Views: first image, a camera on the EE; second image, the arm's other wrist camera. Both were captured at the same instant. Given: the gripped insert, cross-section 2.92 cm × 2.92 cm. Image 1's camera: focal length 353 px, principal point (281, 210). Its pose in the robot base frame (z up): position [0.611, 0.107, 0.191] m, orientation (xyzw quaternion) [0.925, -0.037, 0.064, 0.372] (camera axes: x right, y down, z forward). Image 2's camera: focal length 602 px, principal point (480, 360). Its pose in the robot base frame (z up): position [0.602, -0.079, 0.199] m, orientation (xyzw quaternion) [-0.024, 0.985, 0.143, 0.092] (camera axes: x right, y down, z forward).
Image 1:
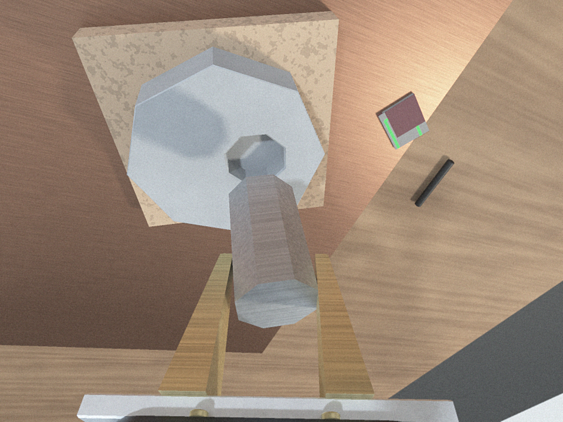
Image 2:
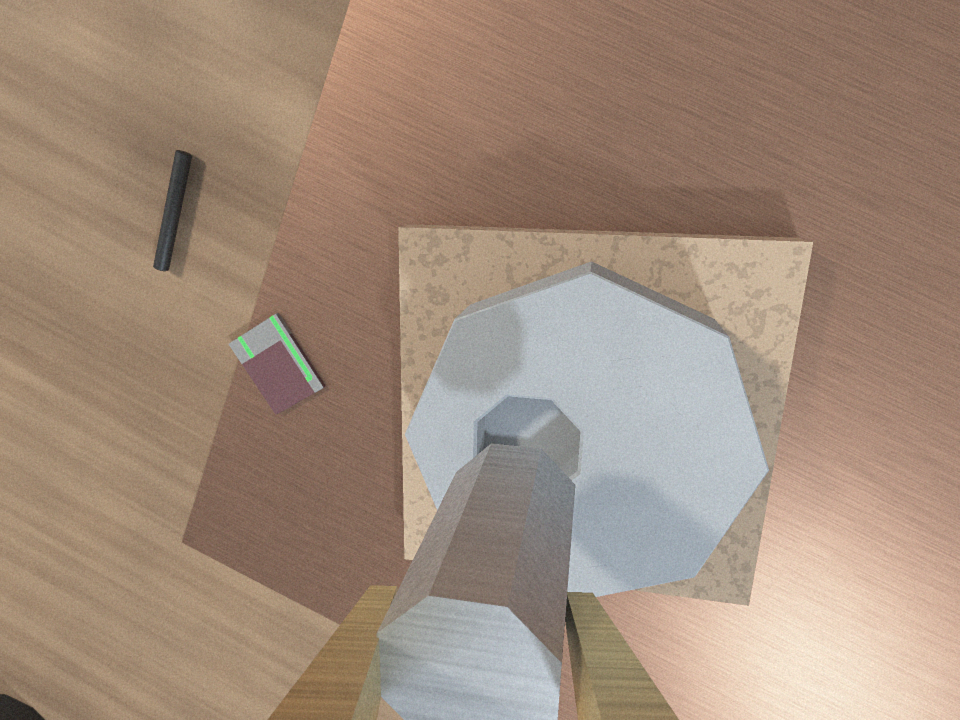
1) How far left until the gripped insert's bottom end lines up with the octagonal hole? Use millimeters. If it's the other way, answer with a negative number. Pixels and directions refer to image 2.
0.4
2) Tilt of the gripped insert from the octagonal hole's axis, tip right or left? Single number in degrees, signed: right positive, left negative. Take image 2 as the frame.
0
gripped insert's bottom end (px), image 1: (261, 200)
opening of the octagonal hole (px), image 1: (256, 161)
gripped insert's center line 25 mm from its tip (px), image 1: (267, 239)
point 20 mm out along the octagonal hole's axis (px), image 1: (259, 185)
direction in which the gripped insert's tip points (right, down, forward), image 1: [-0.14, -0.68, 0.72]
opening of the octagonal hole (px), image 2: (526, 447)
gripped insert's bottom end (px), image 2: (513, 500)
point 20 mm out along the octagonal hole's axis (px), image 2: (518, 479)
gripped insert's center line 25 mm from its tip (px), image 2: (497, 560)
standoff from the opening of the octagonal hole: 31.1 mm
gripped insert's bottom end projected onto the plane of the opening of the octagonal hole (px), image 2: (528, 447)
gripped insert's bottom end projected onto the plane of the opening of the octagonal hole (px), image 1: (255, 161)
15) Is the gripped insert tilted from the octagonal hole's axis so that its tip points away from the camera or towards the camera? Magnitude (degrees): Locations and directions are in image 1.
0 deg
